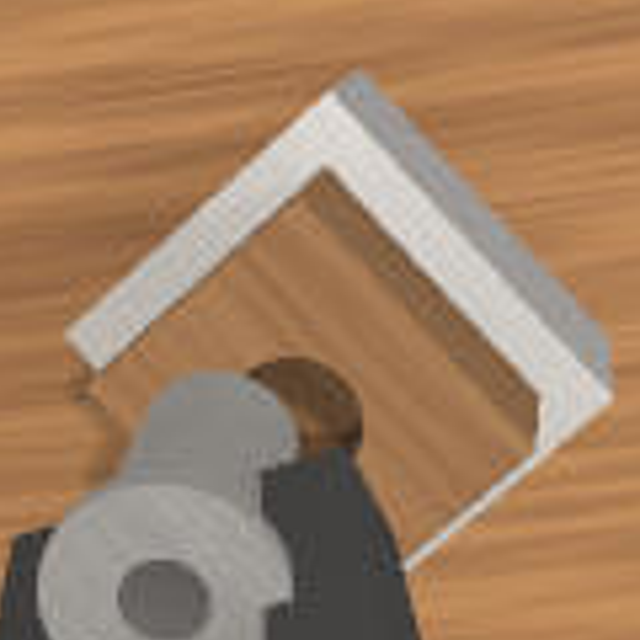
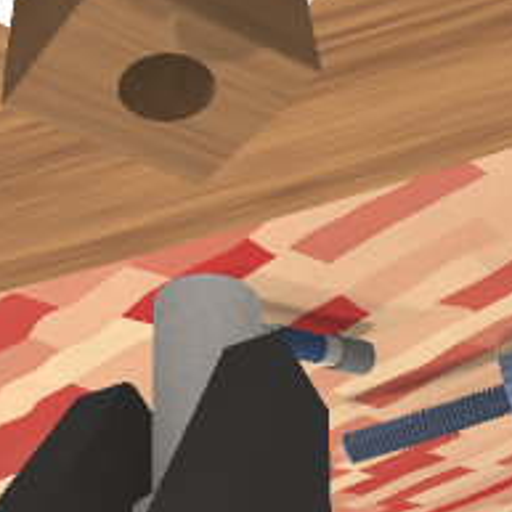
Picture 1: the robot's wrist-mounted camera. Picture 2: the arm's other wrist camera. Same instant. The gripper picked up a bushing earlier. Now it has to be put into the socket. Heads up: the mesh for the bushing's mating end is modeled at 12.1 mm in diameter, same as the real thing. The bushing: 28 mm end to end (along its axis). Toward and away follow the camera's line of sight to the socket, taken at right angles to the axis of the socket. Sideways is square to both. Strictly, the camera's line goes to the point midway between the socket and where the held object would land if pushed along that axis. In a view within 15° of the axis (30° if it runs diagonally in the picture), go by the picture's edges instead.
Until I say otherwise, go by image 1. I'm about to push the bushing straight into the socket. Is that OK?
Not yet. Tilt the bushing's tail end 6° left and 3° to the near side, pivoting on its tip. Move the bushing 4.5 mm right and 4.4 mm to the far side. Then push it straight in.
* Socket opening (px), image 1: [294, 423]
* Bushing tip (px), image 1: [218, 443]
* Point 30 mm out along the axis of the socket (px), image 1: [237, 524]
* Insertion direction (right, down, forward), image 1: [0.14, 0.00, 0.99]
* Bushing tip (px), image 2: [207, 305]
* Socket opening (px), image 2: [166, 88]
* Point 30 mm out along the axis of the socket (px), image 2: [180, 292]
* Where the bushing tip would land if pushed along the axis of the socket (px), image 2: [189, 116]
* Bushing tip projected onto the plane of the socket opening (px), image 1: [276, 359]
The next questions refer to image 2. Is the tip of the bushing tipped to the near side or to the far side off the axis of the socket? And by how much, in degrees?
Far side, 5°
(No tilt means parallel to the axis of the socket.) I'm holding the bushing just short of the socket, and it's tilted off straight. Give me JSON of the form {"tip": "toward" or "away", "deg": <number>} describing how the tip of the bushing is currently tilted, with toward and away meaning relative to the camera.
{"tip": "away", "deg": 5}
